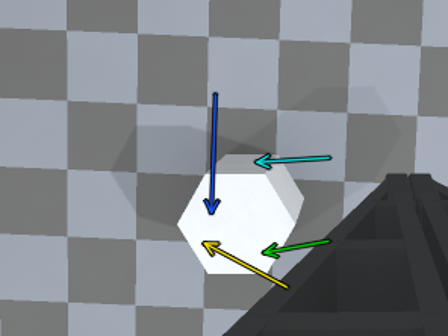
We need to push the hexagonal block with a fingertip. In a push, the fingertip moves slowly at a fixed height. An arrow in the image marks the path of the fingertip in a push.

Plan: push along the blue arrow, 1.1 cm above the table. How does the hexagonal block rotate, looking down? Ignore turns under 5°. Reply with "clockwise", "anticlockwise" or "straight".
anticlockwise
